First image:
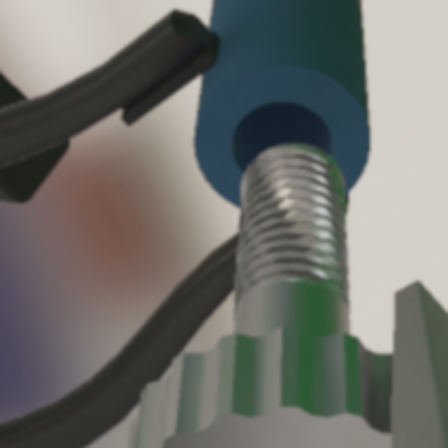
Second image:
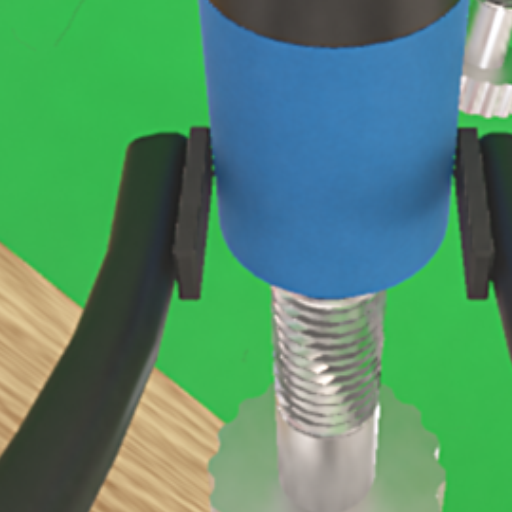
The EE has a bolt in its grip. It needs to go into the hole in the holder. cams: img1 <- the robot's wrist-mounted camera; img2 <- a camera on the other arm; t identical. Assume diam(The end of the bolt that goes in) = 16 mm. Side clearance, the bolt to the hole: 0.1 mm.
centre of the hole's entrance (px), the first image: (282,146)
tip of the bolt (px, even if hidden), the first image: (293,185)
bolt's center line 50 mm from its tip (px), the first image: (290,432)
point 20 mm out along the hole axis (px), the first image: (279,223)
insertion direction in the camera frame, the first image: [0.04, -0.71, 0.70]
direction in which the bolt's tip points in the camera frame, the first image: [0.04, -0.72, 0.69]
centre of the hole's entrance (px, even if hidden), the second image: (333,208)
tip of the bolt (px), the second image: (329,257)
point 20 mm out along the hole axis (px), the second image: (333,309)
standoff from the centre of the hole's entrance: 11.6 mm
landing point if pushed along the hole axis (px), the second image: (328,196)
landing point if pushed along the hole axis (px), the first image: (294,142)
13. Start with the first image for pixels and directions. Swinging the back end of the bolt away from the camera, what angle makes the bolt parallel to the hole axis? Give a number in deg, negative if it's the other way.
0
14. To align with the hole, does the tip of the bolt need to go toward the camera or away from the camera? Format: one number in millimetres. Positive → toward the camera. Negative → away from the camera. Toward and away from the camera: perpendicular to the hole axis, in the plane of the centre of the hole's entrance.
-0.8
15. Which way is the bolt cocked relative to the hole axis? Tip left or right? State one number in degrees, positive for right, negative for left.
0
